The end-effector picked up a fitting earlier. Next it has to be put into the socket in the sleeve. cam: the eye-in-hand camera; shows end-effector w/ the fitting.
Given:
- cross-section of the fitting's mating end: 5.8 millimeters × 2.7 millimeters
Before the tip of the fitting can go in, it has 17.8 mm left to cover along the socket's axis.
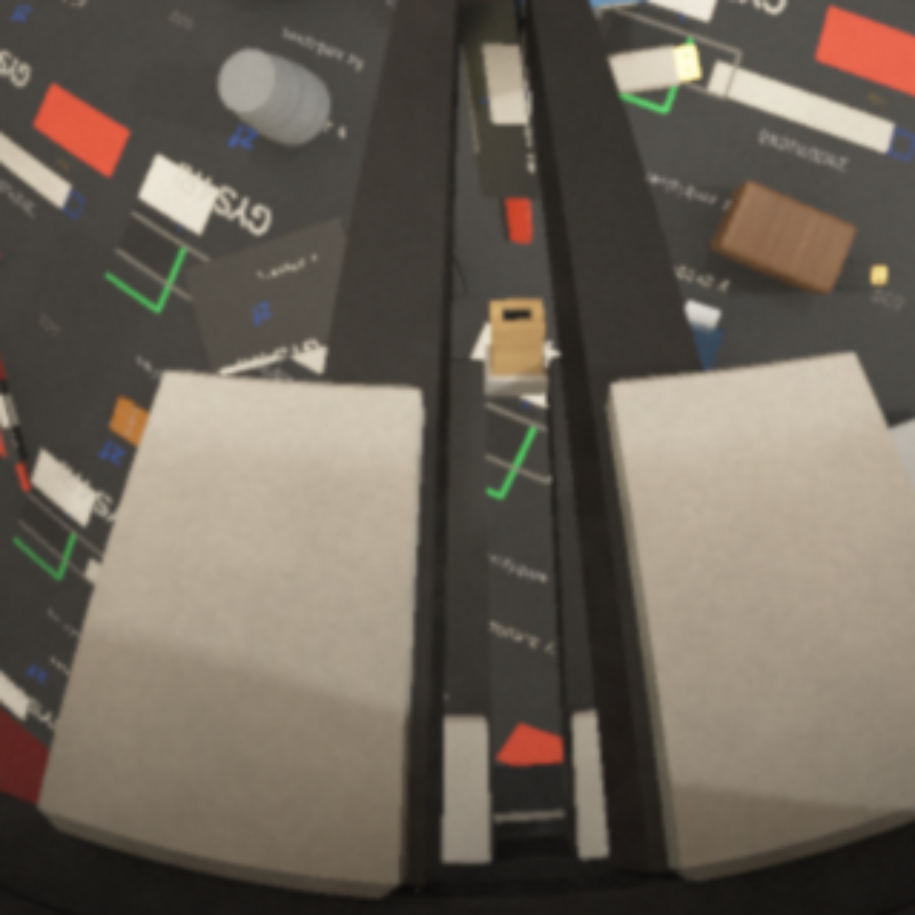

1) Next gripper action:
Tilt the fitting's rear end 5° to the right and 7° away from the viewer, pivoting on its tip. Roll it 12° anticlockwise, as seen from its rear end. Move the fitting 7.0 mm toward the viewer. Then guide it straight in.

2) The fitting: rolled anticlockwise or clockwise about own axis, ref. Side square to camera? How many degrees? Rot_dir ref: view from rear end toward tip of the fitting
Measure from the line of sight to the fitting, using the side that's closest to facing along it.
Can't tell exactly from this view: somewhere between 29° clockwise and 7° anticlockwise. A closer look or another angle would help.

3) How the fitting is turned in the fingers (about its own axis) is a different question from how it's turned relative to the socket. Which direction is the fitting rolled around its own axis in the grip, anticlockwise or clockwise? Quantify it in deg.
Unclear from this view: probably between 23° clockwise and 13° anticlockwise. I'd look again from closer, or from another side.
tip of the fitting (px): (518,237)
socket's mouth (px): (517,314)
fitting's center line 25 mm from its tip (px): (508,155)
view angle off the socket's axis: 41°
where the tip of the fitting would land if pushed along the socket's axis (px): (517,291)
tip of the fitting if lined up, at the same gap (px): (518,259)
